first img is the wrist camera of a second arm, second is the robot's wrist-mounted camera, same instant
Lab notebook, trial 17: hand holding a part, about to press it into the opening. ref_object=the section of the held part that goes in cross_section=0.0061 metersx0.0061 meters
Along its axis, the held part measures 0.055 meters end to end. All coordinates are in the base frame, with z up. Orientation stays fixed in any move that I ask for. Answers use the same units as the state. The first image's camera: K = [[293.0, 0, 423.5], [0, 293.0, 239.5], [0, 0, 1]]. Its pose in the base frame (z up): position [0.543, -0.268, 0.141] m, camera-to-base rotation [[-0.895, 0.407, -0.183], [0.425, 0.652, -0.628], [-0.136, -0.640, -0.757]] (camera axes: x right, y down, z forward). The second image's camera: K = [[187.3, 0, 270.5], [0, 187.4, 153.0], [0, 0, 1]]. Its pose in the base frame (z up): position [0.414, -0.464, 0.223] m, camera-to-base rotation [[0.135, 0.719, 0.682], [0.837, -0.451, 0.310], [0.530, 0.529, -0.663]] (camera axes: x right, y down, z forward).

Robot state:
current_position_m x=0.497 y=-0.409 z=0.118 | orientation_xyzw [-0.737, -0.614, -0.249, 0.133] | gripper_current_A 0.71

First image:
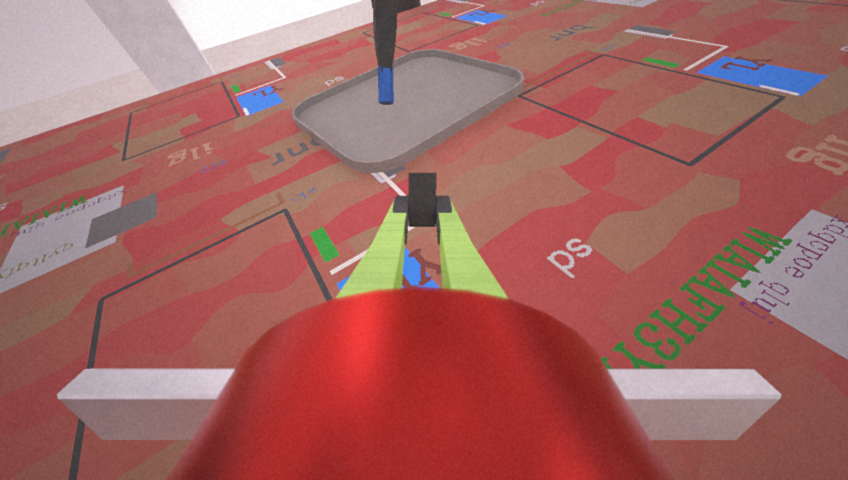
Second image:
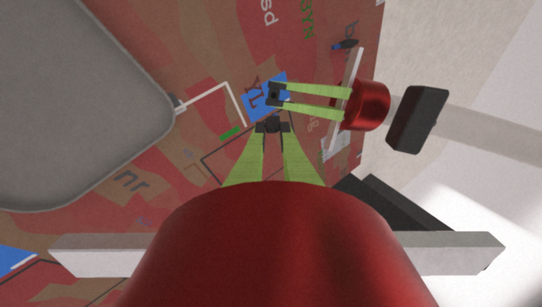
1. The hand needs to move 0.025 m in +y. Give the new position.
x=0.497 y=-0.384 z=0.118
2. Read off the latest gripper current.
0.71 A
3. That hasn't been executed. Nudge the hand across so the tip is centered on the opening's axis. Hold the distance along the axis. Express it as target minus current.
x=-0.015 y=0.003 z=-0.005
